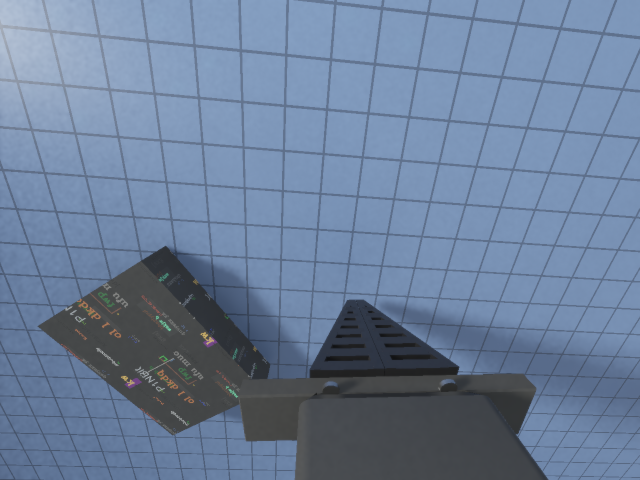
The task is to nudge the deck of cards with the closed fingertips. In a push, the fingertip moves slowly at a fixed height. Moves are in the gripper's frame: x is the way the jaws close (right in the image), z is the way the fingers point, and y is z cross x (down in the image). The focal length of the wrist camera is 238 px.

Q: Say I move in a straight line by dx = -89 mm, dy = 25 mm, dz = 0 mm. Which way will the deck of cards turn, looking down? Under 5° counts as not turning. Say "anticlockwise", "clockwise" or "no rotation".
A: no rotation

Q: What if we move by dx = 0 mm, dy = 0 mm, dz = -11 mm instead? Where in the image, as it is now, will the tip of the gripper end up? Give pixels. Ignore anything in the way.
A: (358, 316)

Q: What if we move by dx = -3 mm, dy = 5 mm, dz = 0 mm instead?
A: (349, 310)
